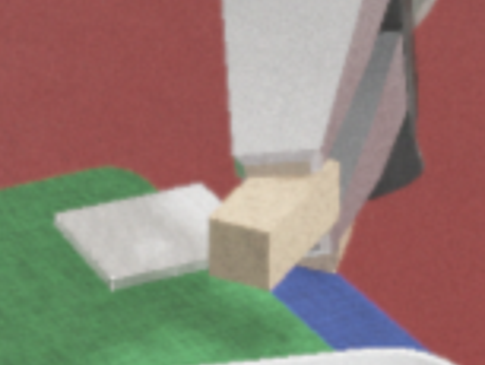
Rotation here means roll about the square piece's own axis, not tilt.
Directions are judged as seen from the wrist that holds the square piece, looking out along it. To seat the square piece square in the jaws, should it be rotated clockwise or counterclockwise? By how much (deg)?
clockwise, 7 deg
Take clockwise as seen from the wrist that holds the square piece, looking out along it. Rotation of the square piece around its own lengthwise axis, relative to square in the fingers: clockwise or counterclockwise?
counterclockwise
